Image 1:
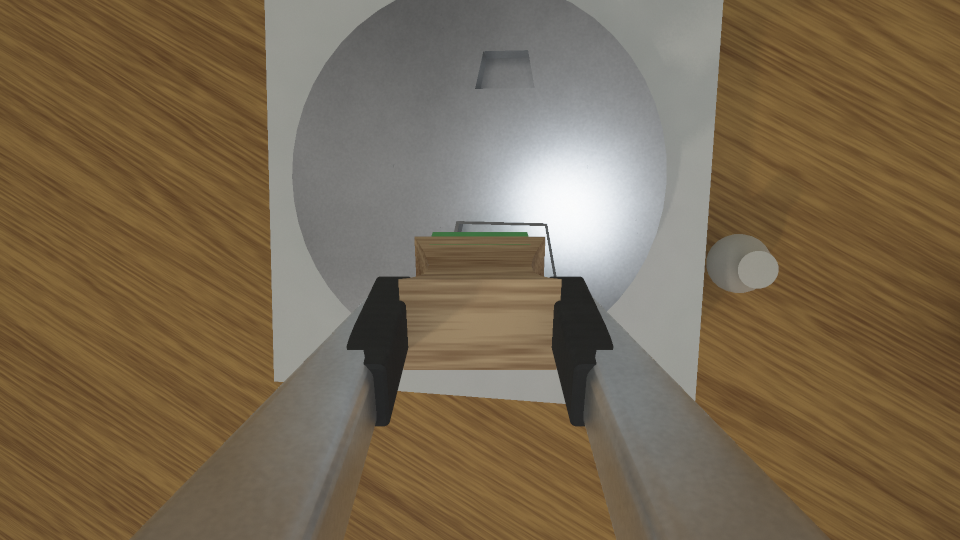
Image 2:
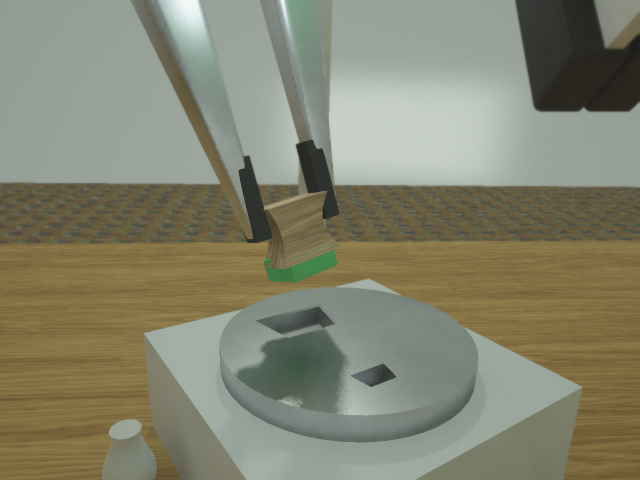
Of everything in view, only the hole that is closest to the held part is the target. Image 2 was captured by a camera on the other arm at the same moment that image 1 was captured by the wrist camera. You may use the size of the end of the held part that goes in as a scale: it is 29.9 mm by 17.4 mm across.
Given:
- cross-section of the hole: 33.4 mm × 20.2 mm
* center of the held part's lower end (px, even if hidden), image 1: (480, 264)
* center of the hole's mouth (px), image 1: (500, 260)
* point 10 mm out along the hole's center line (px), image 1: (495, 263)
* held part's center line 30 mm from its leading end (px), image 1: (480, 319)
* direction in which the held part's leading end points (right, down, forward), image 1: [0.00, -0.37, 0.93]
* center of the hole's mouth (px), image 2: (300, 320)
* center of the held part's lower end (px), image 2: (306, 272)
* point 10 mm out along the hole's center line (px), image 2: (301, 300)
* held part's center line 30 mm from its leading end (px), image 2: (289, 207)
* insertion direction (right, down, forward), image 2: [-0.03, 0.95, 0.30]
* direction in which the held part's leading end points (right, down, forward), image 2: [0.25, 0.95, 0.17]
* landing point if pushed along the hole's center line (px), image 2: (306, 320)
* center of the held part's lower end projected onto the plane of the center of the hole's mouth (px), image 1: (493, 255)
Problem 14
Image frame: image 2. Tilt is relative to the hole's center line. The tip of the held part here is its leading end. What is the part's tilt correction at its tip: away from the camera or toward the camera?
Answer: The tip needs 8° away from the camera.
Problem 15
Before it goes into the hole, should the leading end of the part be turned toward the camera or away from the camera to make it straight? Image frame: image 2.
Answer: away
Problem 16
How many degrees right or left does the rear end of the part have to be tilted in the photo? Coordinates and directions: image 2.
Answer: 16° right.
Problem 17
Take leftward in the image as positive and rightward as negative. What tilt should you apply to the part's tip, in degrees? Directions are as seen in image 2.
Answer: 16°
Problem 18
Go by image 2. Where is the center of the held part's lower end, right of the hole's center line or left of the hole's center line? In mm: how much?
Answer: right, 2 mm
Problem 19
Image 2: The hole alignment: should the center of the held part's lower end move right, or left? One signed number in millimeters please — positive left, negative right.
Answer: 2
